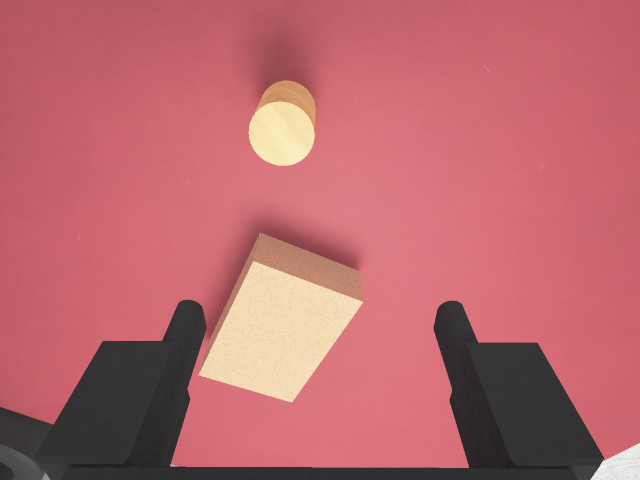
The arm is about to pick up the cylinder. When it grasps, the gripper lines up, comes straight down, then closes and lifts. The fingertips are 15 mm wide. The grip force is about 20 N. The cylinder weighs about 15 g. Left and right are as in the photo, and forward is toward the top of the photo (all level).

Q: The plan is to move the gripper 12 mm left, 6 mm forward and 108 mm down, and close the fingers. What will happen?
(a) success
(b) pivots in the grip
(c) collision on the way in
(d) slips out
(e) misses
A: d

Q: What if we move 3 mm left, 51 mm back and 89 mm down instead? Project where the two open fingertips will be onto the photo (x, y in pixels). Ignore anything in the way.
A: (252, 270) and (378, 270)

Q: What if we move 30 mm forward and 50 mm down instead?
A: (225, 158) and (415, 158)

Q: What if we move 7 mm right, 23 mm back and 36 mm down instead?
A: (252, 294) and (422, 294)

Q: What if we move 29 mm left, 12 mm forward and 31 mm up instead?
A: (39, 373) and (346, 374)

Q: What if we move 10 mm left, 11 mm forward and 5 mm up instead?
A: (160, 298) and (409, 299)

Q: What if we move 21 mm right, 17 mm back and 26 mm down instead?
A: (283, 300) and (467, 300)

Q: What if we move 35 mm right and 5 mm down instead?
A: (319, 303) and (540, 304)

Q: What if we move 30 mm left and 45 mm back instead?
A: (142, 404) and (333, 405)
